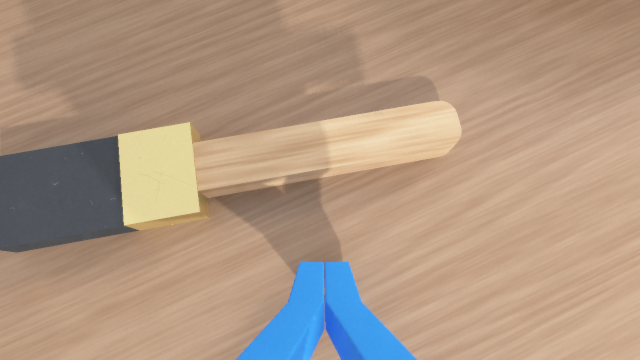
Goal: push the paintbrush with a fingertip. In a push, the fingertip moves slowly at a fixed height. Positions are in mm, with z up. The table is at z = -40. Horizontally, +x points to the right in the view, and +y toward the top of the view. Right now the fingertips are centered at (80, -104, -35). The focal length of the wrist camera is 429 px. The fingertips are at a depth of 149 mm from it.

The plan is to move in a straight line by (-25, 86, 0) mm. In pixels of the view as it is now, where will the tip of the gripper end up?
(260, 54)

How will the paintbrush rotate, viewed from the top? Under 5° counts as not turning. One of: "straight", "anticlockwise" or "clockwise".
anticlockwise

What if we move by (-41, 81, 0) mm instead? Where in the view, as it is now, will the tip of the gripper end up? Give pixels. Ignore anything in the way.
(219, 65)

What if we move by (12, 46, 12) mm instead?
(359, 137)
